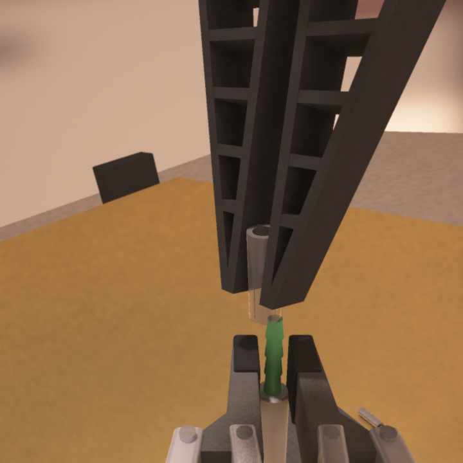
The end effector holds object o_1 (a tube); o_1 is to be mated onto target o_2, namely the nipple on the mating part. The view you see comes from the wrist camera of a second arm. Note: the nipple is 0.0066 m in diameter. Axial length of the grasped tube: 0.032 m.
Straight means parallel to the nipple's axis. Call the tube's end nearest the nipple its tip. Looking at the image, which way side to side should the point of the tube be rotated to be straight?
Left
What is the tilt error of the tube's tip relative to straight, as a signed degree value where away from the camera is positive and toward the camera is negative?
+5°
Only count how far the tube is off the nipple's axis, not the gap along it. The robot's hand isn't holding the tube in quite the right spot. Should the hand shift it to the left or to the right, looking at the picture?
It should shift it to the right.
